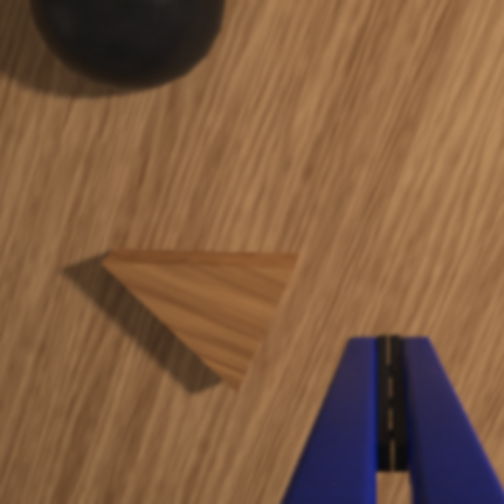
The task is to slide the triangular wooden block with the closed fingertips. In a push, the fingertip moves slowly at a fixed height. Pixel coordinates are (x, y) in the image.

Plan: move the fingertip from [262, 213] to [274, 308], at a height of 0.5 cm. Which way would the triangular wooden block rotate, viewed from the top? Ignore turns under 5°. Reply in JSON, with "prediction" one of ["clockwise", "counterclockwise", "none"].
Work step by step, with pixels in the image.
In the image, it goes mostly down.
The center of mass is at [215, 301].
The push's line passes right of the center of mass.
Pushing down, right of the center of mass, turns it clockwise.
Answer: {"prediction": "clockwise"}
